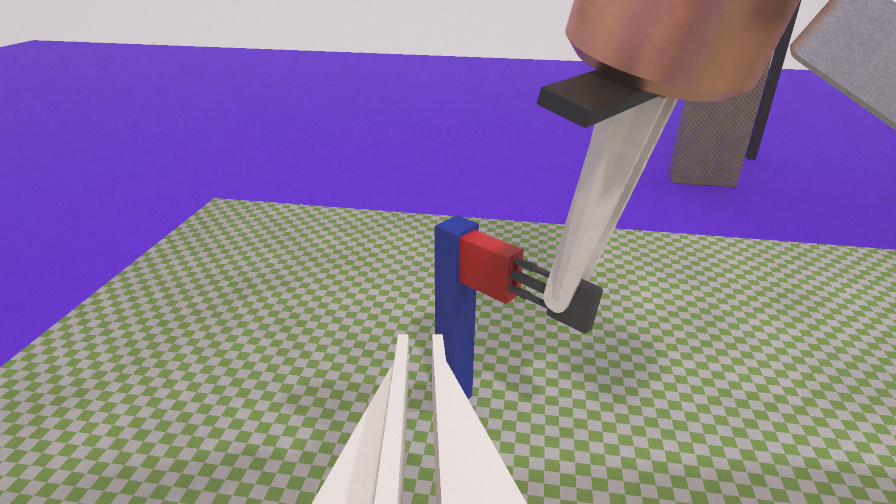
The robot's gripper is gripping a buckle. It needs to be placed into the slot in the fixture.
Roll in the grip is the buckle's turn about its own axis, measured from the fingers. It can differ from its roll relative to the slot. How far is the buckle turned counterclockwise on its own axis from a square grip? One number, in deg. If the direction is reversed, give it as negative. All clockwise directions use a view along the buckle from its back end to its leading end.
-11

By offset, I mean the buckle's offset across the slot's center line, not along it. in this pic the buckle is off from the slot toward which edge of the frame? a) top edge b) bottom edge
a

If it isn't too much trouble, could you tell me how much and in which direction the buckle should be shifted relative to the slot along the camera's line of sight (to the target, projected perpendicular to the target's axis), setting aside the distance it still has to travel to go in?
4.4 mm away from the camera

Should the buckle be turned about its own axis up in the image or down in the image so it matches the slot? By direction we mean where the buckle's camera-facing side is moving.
down
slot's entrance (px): (514, 276)
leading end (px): (512, 273)
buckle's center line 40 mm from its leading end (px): (584, 306)
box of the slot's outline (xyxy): [510, 258, 518, 295]
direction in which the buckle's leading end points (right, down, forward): [-0.75, -0.35, 0.55]

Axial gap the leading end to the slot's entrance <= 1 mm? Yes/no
yes
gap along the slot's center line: 0.4 mm
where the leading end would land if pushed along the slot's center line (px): (511, 273)
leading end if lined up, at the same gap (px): (515, 277)
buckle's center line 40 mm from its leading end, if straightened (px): (584, 304)
